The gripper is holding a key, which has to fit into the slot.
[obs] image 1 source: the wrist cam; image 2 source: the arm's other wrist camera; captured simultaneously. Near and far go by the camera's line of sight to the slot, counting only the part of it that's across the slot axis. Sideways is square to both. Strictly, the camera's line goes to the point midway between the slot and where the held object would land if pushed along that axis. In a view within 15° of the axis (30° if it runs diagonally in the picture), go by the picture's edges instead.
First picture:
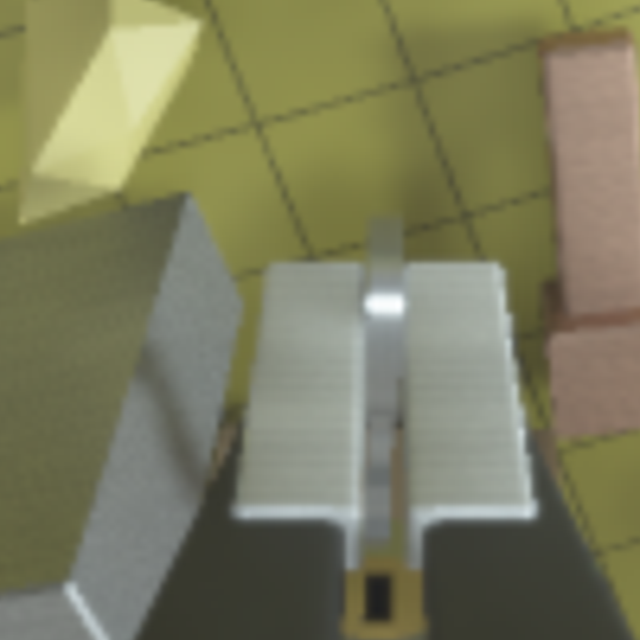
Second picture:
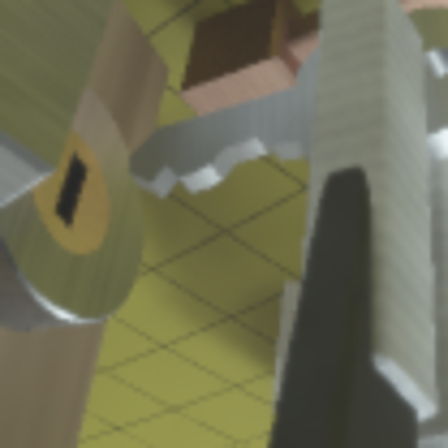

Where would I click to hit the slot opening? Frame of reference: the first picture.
(378, 597)

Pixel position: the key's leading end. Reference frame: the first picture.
(376, 540)

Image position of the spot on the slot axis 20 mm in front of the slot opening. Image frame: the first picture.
(378, 460)

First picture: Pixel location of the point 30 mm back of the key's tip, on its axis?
(384, 303)

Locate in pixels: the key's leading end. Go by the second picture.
(135, 170)

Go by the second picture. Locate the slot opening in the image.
(71, 189)

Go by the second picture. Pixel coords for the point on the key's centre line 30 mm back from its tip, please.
(404, 88)

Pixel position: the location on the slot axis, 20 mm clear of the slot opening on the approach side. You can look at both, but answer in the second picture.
(234, 153)

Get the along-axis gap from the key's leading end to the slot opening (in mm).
8.2 mm

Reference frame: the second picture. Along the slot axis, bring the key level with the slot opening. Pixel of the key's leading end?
(71, 183)

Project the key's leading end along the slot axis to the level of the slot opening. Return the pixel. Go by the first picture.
(376, 593)

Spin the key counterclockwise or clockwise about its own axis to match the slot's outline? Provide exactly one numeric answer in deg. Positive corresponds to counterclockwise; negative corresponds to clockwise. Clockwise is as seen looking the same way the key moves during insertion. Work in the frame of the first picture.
-1

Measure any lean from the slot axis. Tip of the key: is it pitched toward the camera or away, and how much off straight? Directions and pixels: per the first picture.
Toward, 5°

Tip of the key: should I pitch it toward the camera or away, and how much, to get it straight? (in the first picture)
Away, 5°

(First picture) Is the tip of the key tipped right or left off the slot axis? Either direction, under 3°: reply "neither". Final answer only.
neither

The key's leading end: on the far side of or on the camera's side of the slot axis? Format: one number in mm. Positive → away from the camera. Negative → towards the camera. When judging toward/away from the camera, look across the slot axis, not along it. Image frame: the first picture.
0.7

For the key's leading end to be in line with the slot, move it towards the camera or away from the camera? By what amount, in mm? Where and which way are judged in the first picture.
Towards, 0.7 mm

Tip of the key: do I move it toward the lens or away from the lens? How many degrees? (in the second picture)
Away from the lens, 5°

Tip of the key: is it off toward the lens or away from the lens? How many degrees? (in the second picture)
Toward the lens, 5°
